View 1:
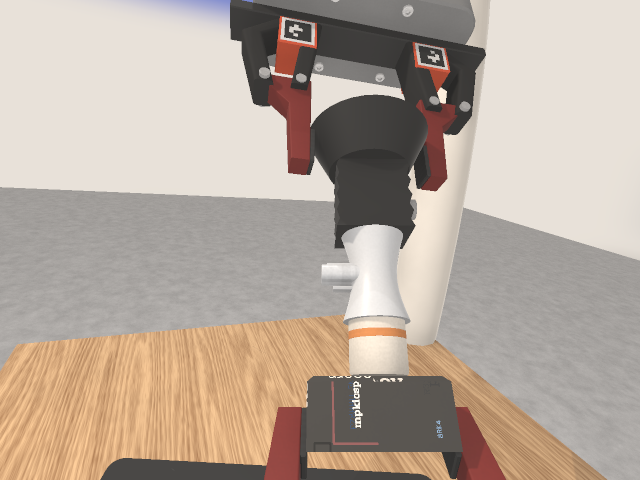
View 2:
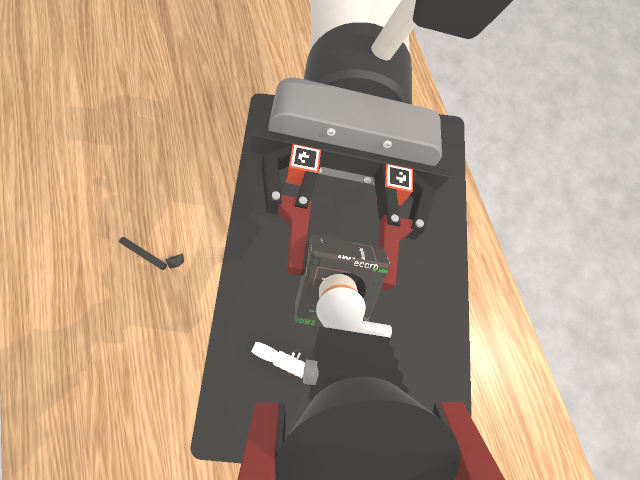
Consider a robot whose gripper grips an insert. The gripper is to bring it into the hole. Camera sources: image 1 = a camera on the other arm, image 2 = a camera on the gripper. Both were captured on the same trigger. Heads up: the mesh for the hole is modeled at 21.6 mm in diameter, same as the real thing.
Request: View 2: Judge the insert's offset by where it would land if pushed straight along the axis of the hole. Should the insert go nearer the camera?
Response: No
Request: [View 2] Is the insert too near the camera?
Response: Yes
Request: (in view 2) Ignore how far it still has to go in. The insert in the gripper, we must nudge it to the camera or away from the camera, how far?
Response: Away from the camera, 3.0 mm.
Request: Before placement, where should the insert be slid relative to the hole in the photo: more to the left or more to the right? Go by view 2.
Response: It should be slid more to the right.
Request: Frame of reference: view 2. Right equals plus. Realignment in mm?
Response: 3.6 mm
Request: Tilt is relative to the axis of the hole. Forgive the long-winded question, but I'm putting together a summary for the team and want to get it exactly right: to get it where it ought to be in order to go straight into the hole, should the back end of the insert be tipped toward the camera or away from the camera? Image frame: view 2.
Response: Away
